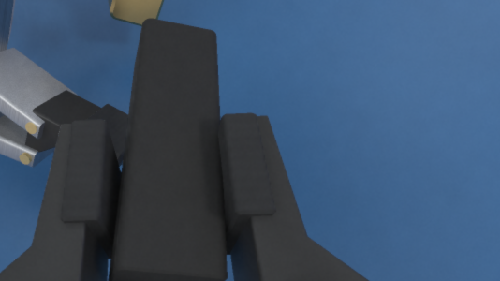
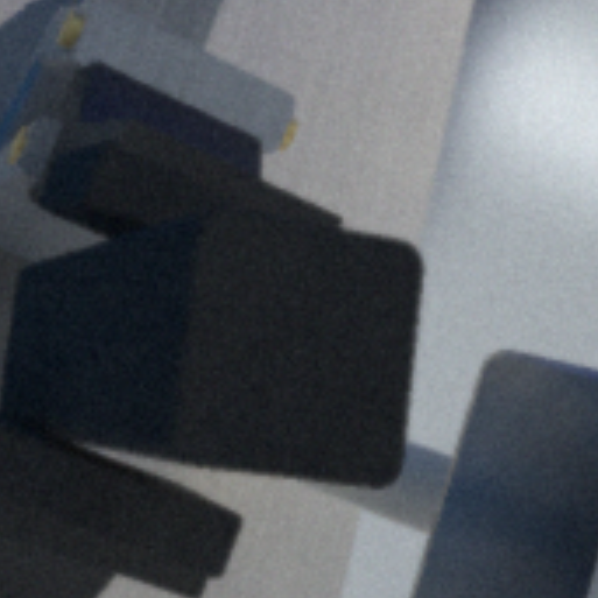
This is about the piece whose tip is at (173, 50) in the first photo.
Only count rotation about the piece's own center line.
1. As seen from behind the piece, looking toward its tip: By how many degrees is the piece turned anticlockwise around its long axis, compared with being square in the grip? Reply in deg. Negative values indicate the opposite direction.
-13
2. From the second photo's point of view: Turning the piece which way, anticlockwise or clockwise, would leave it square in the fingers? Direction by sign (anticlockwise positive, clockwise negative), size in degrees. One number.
-13
